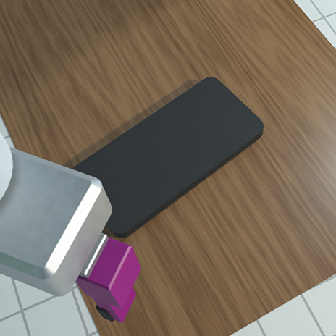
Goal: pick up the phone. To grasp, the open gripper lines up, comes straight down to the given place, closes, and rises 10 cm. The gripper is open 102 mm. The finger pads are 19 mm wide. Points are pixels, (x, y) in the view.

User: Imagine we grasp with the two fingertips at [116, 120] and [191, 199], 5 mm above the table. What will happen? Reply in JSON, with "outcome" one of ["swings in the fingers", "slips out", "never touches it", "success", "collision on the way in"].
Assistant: {"outcome": "success"}
